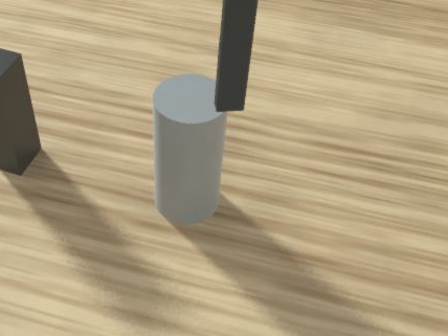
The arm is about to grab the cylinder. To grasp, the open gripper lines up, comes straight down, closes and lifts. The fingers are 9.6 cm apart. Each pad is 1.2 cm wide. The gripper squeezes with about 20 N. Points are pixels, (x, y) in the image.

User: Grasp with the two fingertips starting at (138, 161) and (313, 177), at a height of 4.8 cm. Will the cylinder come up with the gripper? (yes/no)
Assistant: no
